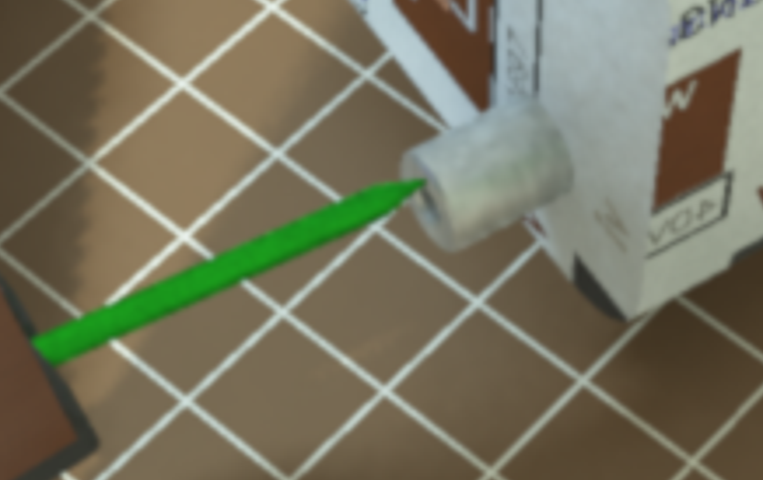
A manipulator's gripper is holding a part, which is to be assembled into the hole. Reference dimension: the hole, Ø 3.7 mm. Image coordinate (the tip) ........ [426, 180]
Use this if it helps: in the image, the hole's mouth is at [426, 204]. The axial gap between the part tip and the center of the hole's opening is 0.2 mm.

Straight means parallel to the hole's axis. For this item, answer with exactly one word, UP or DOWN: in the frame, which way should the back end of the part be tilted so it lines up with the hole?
DOWN
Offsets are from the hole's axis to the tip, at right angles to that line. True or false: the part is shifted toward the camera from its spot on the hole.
True
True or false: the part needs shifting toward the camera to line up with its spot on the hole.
False
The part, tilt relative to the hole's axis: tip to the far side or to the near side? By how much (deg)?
0°
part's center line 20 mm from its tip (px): [202, 281]
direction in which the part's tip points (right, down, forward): [0.87, -0.41, 0.26]
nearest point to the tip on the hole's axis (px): [424, 205]
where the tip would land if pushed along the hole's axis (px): [428, 179]
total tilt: 3°
